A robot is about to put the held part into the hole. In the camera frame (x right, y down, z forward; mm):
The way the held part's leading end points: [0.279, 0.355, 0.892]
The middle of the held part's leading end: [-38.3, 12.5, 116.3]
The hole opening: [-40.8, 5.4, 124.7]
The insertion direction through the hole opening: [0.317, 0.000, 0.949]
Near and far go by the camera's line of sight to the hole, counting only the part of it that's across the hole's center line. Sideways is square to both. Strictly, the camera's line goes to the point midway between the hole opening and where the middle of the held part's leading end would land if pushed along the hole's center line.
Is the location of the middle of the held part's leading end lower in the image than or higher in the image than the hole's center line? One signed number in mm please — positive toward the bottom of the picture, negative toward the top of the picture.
7.6

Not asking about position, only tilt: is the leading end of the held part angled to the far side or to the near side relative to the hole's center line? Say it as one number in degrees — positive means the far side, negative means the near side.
4

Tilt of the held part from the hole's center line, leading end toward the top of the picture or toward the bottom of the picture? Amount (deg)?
21 deg down

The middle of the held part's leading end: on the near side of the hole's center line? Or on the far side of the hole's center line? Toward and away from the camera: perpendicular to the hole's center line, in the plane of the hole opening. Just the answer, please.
near side
